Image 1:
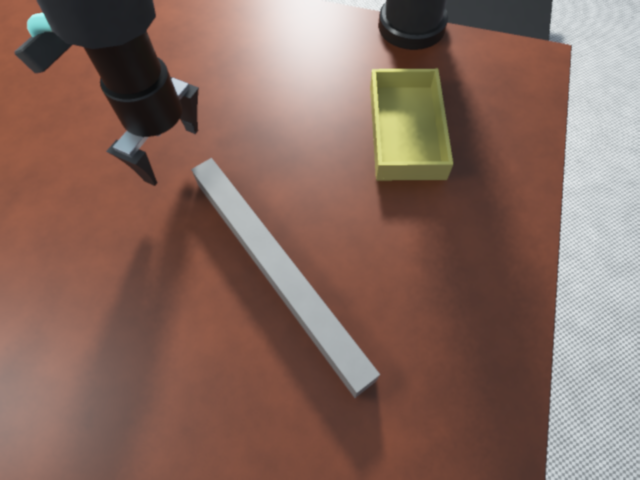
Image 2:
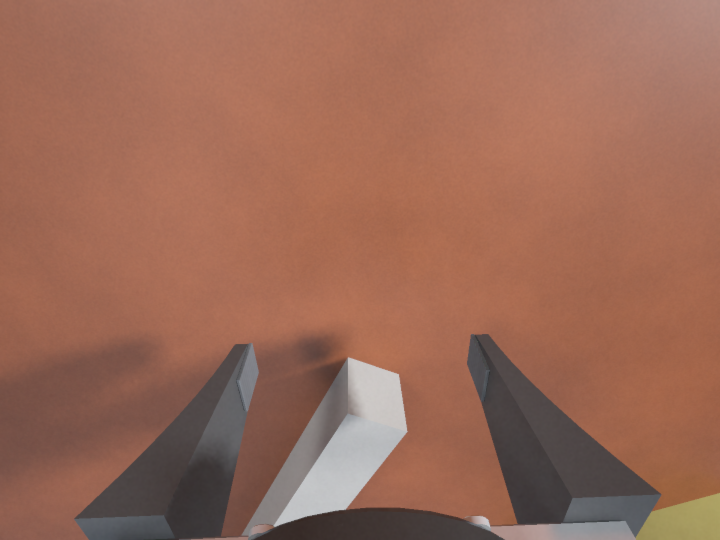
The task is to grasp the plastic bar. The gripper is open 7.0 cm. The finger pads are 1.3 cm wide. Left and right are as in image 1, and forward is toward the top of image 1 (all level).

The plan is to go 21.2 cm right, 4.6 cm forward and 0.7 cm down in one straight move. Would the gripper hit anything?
Yes.
